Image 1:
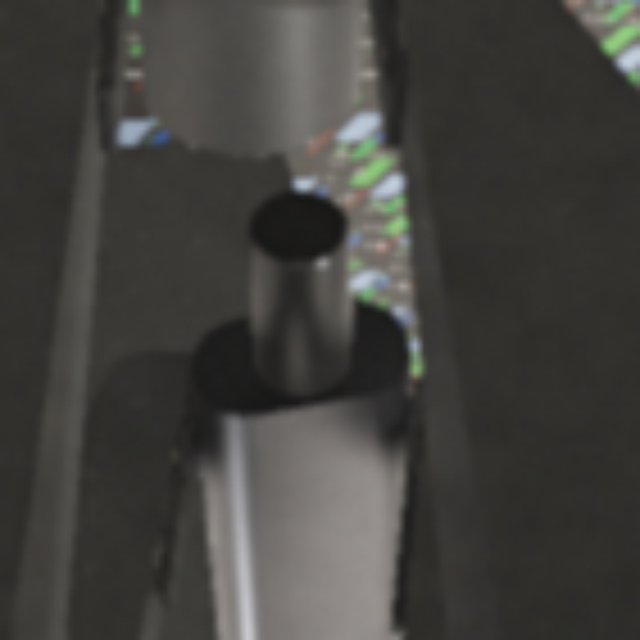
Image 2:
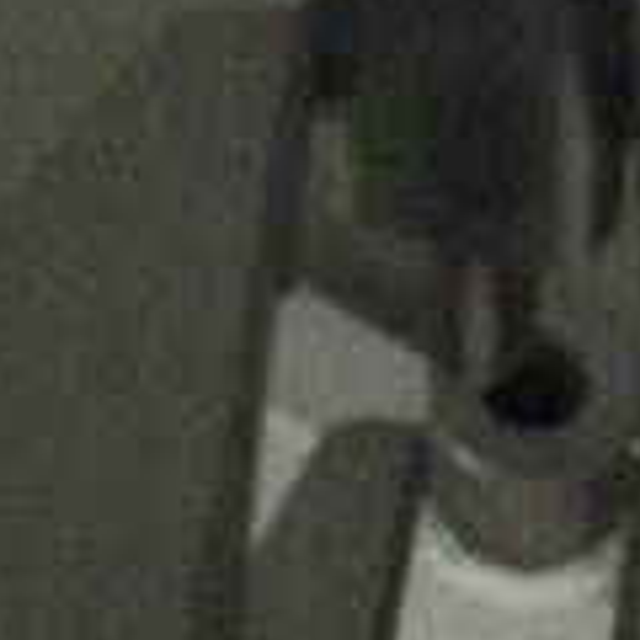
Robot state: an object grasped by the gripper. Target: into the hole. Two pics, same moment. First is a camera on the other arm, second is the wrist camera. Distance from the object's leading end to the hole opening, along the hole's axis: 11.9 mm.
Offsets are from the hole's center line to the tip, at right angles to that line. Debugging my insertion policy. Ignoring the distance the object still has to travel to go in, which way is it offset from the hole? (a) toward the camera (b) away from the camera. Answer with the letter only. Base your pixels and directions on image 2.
a
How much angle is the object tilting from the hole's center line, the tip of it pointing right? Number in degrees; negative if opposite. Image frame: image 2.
+1
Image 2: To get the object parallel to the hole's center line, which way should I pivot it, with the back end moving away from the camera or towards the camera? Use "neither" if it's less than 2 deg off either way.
towards
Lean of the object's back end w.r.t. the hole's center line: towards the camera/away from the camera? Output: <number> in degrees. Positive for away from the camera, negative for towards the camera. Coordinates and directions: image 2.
+7
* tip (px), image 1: (298, 226)
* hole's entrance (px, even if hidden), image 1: (250, 88)
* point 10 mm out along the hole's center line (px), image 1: (251, 184)
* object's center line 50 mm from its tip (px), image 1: (307, 547)
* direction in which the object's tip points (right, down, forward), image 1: [-0.01, -0.73, -0.68]
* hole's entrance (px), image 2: (534, 380)
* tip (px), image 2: (479, 338)
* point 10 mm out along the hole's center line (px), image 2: (537, 319)
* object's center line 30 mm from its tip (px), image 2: (471, 58)
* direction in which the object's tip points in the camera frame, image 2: [-0.02, 0.64, 0.77]
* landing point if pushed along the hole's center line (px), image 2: (479, 409)
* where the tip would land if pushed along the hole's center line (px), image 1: (300, 112)
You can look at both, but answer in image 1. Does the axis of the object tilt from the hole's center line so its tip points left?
yes
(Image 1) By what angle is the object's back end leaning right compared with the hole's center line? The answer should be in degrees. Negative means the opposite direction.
+2
